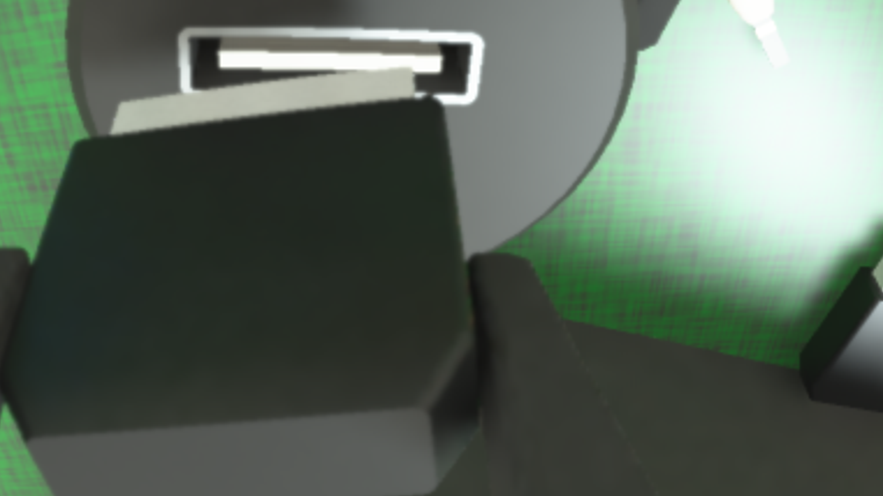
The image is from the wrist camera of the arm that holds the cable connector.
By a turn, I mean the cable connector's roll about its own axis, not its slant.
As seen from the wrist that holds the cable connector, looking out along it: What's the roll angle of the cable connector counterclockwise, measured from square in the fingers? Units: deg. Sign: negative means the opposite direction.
10
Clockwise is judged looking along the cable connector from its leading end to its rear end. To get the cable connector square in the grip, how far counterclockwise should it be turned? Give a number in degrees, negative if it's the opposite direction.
10
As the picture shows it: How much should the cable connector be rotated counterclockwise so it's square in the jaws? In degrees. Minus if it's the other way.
-10
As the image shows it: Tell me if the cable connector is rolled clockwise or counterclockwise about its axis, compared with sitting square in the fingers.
Counterclockwise
